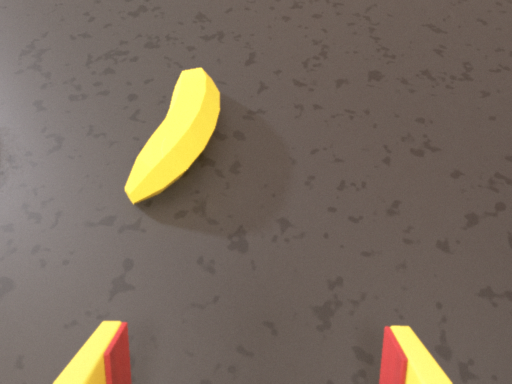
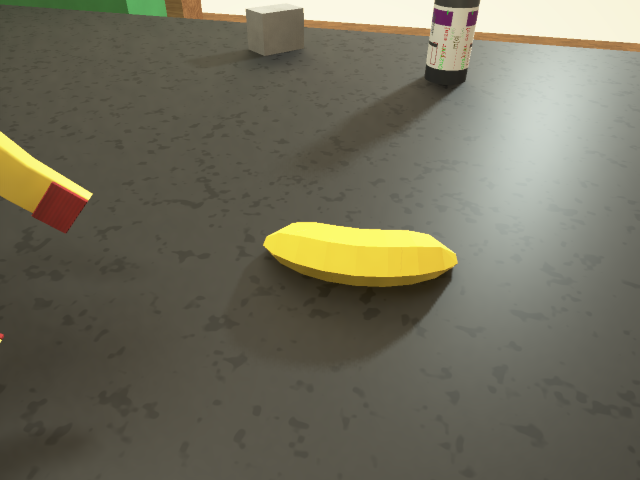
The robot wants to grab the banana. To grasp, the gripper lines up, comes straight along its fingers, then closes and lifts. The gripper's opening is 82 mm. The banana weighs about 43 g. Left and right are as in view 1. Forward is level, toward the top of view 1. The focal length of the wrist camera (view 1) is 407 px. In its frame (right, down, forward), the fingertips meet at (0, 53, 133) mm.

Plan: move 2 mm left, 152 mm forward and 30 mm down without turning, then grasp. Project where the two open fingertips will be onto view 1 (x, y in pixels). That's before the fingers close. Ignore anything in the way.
(183, 105) and (319, 107)

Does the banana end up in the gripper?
No

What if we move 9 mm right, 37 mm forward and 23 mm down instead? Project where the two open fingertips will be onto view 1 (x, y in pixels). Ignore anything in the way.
(180, 278) and (373, 281)

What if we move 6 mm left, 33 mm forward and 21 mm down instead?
(143, 284) and (340, 287)

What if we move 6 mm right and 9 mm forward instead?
(153, 324) and (394, 328)

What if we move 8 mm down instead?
(135, 359) and (375, 363)

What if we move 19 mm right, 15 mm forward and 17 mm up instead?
(186, 289) and (448, 293)
